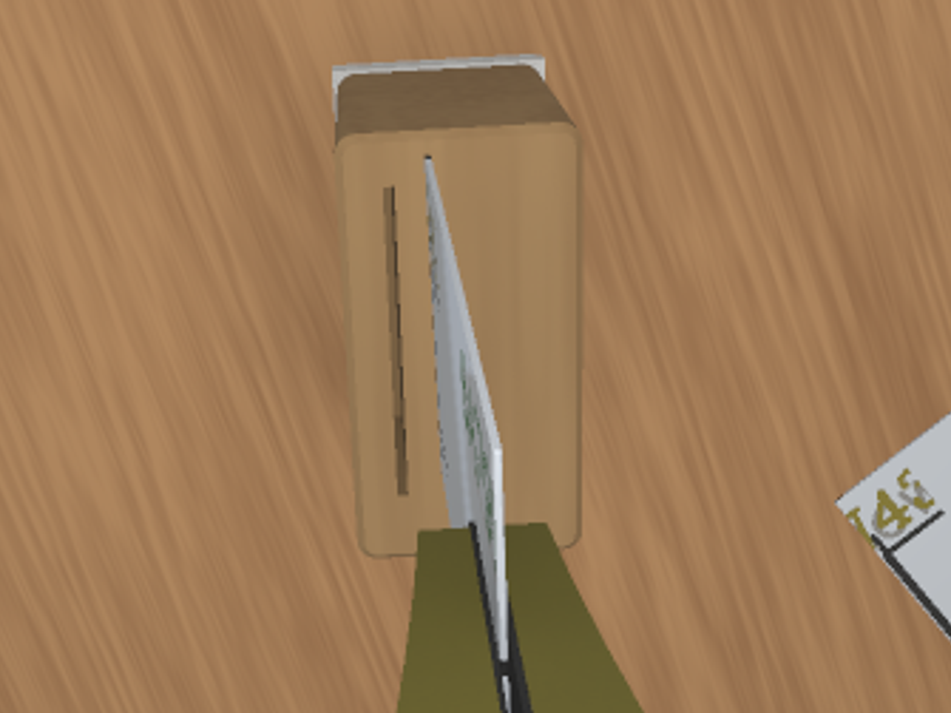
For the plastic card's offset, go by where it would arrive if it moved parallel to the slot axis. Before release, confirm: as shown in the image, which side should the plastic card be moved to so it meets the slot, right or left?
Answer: Left
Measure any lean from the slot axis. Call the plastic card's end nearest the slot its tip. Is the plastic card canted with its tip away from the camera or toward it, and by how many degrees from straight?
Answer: Tip toward the camera, 6°
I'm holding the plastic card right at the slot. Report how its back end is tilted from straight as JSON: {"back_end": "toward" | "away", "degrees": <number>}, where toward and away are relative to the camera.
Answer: {"back_end": "away", "degrees": 6}
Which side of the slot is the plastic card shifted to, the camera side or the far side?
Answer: The camera side, 8.6 mm.
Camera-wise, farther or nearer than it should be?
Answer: Nearer
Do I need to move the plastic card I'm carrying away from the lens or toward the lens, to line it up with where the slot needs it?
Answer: I need to move it away from the lens.
